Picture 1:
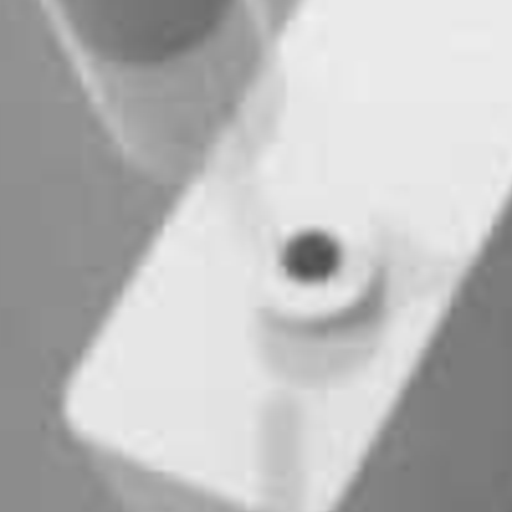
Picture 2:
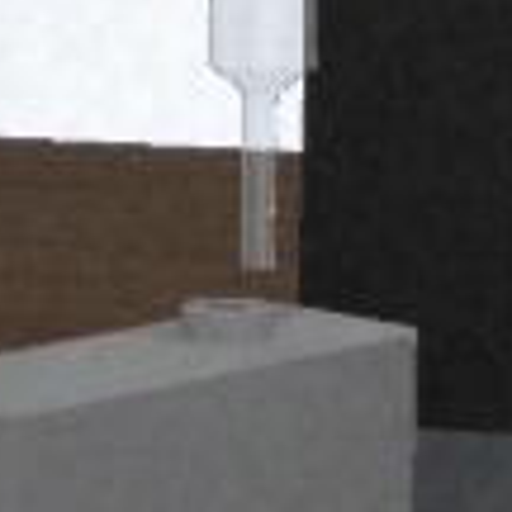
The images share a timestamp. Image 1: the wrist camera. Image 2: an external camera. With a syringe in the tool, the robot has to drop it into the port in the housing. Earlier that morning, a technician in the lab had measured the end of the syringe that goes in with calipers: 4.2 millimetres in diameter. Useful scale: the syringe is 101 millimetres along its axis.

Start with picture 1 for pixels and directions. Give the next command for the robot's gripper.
Swing the syringe's top 5° away from the camera, pivoting on its leading end. Shift the syringe 3 mm right. Then guide it straight in.
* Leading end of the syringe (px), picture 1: (260, 246)
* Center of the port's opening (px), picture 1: (311, 256)
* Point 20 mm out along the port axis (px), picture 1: (261, 117)
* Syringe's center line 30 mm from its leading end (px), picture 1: (176, 51)
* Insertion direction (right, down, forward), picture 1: [0.14, 0.39, 0.91]
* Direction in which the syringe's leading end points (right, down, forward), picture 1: [0.12, 0.31, 0.94]
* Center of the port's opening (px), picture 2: (226, 306)
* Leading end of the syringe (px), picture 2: (256, 267)
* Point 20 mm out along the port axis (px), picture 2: (230, 134)
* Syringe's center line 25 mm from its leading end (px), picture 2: (261, 51)
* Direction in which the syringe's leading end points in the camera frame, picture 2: [-0.02, 1.00, -0.03]
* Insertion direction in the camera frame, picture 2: [-0.02, 1.00, 0.06]
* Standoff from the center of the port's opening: 4 mm
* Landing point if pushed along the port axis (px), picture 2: (256, 305)
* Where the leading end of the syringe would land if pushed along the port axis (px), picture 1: (271, 274)
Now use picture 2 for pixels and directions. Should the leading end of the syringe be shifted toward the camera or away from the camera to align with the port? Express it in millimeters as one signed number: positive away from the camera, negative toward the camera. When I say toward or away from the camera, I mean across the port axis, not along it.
-1
